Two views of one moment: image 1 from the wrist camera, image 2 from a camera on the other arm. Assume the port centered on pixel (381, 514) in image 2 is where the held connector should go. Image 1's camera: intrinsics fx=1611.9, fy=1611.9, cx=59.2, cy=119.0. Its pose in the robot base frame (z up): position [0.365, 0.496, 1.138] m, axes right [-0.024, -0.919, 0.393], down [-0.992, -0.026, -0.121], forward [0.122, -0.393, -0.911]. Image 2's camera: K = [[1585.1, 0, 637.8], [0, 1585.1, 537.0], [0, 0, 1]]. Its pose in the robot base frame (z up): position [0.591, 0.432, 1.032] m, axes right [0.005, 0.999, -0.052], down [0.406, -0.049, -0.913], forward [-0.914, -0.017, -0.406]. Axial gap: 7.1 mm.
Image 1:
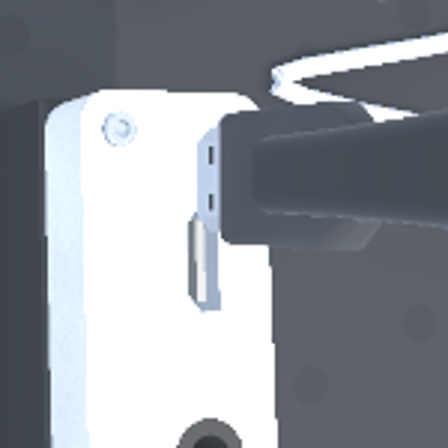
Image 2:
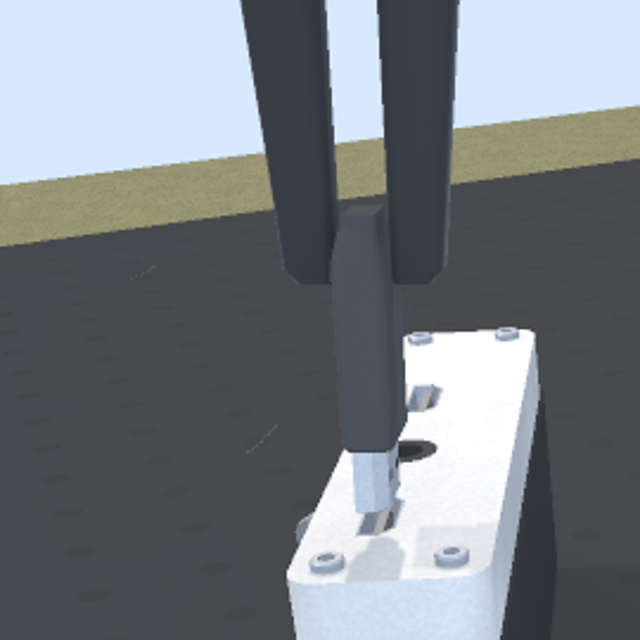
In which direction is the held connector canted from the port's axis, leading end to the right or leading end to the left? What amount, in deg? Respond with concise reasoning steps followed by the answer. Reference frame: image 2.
Leading end at (379, 497)
30 mm back along its center line: (367, 287)
If it were straight, that would be at (353, 291)
The difference has a component of 14.8 px to the right
At about 7.5 px/mm, that's 14.8 / 7.5 = 2.0 mm
Its back end leans asin(2.0 / 30) = 4° that way, so its leading end points to the left
So: 4° left
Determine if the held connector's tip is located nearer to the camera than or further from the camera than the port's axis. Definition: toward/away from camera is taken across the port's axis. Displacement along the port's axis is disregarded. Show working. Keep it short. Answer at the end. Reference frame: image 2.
Image 2: leading end at (379, 497), port at (381, 514)
Image 1: leading end at (212, 179), port at (203, 260)
Let g be the gap along the axis, d the offset away from image 2's camera, and s the offset to the right in image 2
s ≈ 0.0 mm
In image 2 it looks 2.5 mm out along the axis: 0.93 g + 0.38 d = 2.5
In image 1 it looks -10.7 mm across the axis (down is positive): 0.99 d + 0.12 s = -10.7
Solving: g = 7.1 mm, d = -10.8 mm
So: nearer
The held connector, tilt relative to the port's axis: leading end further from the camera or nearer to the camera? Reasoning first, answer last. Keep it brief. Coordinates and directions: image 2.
If it were straight, the held connector would be seen about 68° from end-on
It's seen about 72° from end-on
Its back end leans 72 - 68 = 4° further from the camera, so its leading end points nearer to the camera
So: nearer
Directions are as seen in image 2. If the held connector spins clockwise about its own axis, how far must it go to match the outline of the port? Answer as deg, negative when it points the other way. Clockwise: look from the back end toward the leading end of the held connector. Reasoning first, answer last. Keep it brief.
Across its leading end, its midline runs from (363, 497) to (395, 497)
Matched to the port, that would run from (363, 497) to (395, 497)
So it's rolled about 0°
So: 0
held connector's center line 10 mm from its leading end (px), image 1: (245, 178)
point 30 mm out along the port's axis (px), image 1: (320, 250)
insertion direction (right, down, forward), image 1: [-0.39, 0.12, 0.91]
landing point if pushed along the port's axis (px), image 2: (385, 543)
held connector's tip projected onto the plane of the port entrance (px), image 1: (187, 183)
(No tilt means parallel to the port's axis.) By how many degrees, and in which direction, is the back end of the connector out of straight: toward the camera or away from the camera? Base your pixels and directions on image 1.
3°, toward the camera
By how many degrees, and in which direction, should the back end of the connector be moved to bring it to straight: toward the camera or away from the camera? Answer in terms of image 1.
3°, away from the camera
